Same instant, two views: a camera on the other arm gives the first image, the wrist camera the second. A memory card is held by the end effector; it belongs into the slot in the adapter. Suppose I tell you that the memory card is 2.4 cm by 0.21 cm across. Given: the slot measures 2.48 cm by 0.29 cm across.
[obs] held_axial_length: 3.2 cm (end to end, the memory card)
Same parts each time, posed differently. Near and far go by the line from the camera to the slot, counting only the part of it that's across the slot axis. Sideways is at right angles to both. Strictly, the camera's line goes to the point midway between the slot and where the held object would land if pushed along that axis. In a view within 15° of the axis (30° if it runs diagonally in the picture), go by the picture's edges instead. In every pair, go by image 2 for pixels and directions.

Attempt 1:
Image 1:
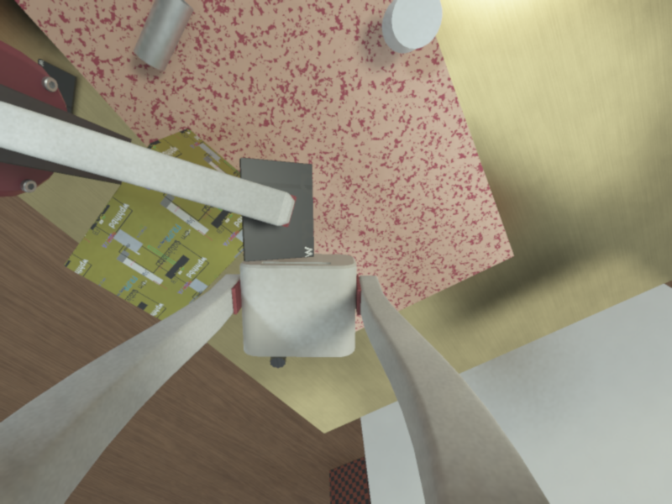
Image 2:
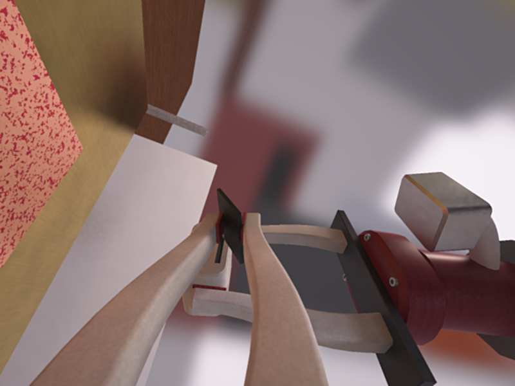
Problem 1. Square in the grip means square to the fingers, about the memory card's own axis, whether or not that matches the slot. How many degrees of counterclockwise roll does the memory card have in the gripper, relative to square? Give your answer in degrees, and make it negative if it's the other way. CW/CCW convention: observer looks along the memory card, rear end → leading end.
30
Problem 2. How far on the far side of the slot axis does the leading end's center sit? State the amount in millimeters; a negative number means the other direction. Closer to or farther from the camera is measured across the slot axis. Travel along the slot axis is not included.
-5
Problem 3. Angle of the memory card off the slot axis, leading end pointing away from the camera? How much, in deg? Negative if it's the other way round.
1
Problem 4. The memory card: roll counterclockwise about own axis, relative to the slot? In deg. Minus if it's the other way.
30
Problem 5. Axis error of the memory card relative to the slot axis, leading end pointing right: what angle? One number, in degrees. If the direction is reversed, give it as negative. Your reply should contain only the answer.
5
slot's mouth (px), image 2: (220, 246)
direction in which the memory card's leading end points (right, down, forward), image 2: [0.01, 0.85, 0.53]

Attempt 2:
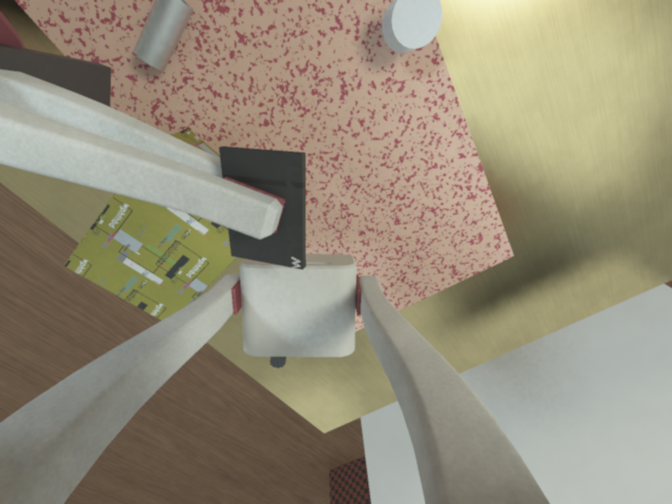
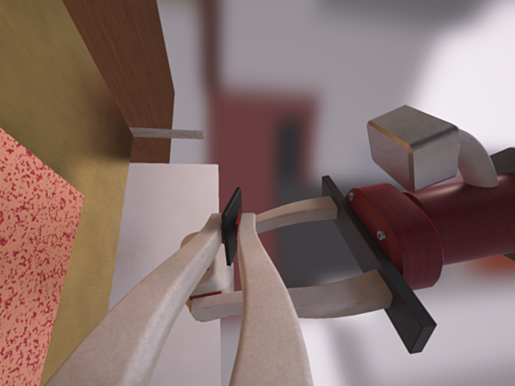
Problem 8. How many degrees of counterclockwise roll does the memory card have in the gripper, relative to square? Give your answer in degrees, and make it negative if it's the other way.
-12
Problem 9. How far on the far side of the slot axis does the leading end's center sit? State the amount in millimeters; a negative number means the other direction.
-12
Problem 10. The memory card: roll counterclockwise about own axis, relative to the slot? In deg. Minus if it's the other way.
-18
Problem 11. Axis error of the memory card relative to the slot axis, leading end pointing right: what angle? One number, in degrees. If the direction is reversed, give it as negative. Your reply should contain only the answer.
-14
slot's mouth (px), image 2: (207, 253)
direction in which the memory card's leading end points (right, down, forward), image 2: [0.01, 0.85, 0.53]
